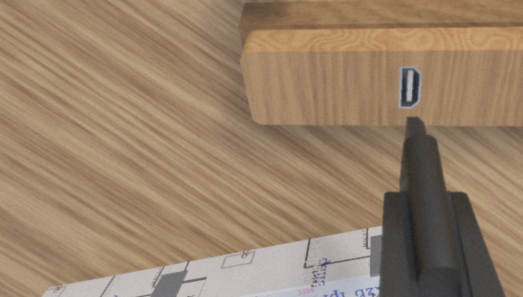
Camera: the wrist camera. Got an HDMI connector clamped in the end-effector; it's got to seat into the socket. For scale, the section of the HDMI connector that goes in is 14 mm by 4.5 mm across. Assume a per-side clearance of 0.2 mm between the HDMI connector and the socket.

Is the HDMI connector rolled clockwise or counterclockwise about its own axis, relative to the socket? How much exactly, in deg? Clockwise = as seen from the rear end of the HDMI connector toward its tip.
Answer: 2° clockwise
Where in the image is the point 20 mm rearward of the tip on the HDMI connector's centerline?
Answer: (422, 199)
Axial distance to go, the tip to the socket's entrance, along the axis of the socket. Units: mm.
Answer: 19 mm
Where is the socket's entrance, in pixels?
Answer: (410, 87)
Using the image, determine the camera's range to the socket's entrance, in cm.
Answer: 15.0 cm
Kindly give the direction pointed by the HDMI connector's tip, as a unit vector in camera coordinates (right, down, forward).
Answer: [0.03, -0.65, 0.76]
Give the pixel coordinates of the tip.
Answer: (413, 135)
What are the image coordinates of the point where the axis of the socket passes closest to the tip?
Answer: (413, 136)
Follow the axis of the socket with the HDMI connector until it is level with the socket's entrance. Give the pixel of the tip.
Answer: (409, 87)
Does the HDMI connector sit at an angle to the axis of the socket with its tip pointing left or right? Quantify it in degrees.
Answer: 3° left
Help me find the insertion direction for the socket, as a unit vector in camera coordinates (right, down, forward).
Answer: [0.07, -0.66, 0.75]
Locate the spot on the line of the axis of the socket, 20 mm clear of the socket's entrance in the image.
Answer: (414, 139)
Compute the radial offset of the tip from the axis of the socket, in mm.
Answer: 0
